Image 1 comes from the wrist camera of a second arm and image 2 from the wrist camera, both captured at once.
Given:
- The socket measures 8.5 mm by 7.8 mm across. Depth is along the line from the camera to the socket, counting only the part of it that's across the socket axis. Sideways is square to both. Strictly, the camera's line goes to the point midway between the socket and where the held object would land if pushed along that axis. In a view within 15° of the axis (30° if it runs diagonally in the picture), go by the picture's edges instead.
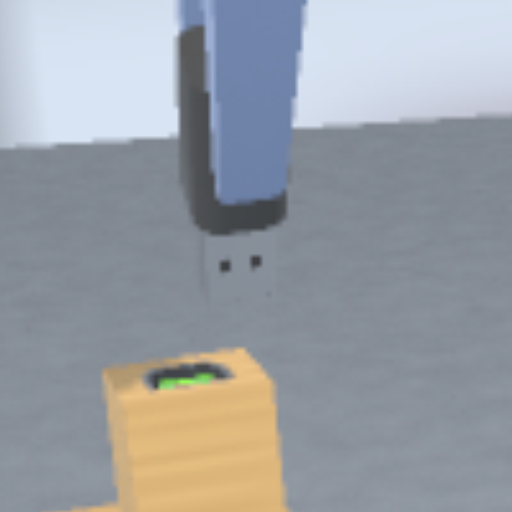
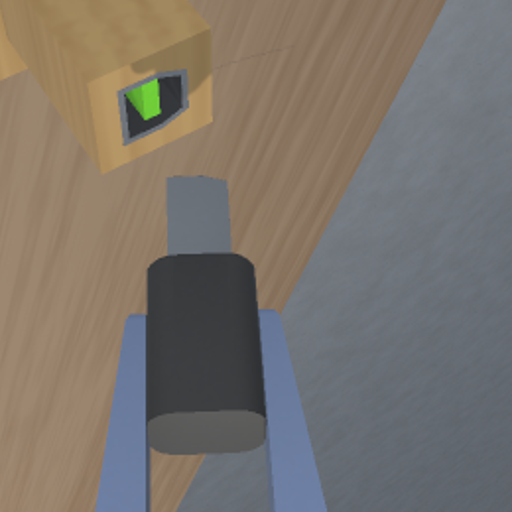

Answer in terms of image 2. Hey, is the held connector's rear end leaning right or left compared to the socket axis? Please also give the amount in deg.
27° left
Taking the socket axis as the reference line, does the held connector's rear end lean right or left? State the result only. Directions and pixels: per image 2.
left
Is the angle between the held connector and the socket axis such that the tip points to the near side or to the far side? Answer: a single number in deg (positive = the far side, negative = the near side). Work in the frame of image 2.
12
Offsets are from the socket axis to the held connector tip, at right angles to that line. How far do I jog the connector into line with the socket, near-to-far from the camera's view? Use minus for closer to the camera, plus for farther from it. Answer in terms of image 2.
-6.2 mm
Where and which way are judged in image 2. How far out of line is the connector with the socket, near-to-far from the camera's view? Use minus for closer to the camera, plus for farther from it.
+6.2 mm
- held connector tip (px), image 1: (233, 280)
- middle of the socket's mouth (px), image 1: (185, 375)
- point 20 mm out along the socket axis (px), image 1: (166, 204)
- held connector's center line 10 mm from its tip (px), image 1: (233, 213)
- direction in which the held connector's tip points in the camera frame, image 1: [-0.03, 0.67, 0.75]
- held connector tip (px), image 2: (197, 194)
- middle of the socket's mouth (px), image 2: (154, 103)
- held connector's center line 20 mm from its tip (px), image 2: (203, 338)
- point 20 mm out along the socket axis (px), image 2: (242, 217)
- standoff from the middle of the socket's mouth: 10.3 mm
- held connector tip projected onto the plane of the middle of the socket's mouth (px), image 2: (155, 139)
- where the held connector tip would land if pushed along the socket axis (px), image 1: (242, 367)
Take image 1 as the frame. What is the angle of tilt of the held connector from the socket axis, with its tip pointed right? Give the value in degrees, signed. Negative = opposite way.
-4
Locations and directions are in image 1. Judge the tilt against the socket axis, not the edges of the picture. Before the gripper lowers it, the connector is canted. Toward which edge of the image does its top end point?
Right
